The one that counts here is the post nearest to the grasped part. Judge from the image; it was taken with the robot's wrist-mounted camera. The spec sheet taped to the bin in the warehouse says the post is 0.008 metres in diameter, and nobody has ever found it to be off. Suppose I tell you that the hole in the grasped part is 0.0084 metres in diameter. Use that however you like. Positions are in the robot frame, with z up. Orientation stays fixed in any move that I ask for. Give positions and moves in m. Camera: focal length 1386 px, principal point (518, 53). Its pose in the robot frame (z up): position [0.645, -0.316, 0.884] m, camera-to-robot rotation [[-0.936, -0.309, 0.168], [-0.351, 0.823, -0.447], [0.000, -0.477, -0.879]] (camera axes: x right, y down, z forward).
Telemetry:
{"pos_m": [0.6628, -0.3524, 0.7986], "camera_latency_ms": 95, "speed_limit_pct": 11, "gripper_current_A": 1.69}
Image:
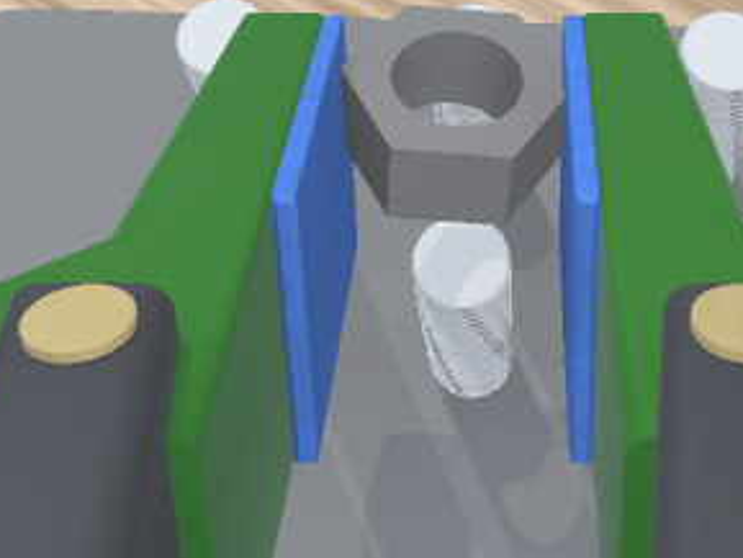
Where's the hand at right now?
[0.6628, -0.3524, 0.7986]
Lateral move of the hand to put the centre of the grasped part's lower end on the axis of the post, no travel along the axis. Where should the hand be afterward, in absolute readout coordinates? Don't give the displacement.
[0.6624, -0.3514, 0.7986]
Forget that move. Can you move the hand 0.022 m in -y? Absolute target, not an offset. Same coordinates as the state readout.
[0.6628, -0.3744, 0.7986]
